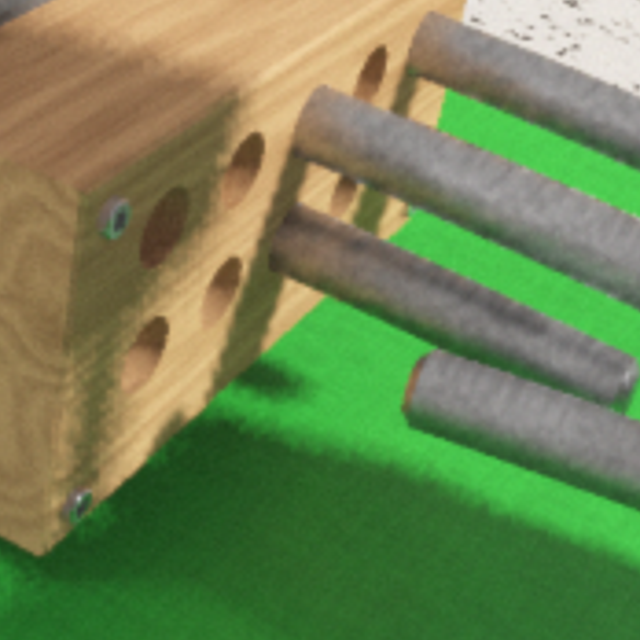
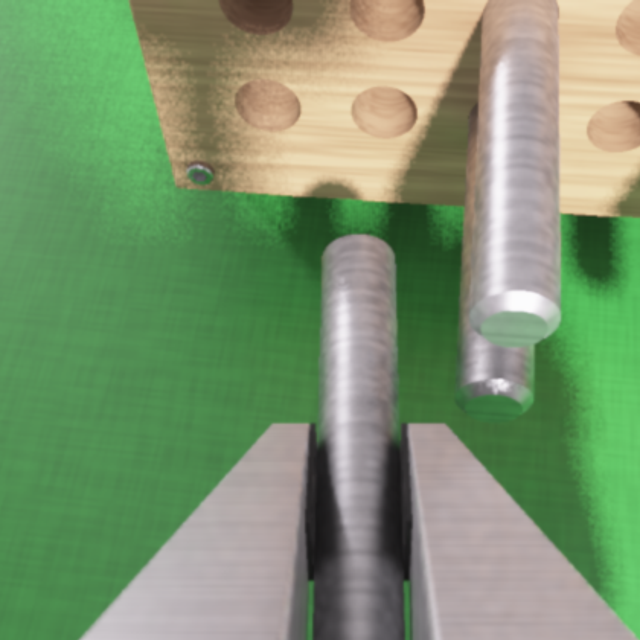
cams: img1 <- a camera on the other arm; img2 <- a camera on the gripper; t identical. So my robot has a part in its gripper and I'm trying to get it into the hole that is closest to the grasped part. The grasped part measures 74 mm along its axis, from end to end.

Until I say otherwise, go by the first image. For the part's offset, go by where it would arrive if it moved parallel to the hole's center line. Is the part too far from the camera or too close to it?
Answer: Too close to the camera, by 1.7 mm.
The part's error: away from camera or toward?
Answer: Toward the camera.
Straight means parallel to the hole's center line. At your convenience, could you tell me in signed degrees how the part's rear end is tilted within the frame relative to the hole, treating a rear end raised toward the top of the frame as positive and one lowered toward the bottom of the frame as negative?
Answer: +7°
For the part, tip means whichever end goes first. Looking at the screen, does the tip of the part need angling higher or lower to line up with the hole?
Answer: Higher
